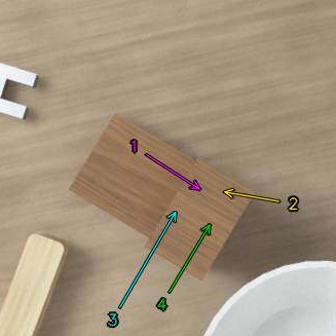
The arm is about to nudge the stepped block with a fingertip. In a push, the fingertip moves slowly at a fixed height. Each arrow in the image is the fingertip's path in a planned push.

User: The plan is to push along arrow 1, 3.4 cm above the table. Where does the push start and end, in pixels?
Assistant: From (146, 154) to (199, 188)

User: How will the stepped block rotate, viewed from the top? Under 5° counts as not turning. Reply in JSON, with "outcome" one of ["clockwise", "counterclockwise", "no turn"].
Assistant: {"outcome": "clockwise"}
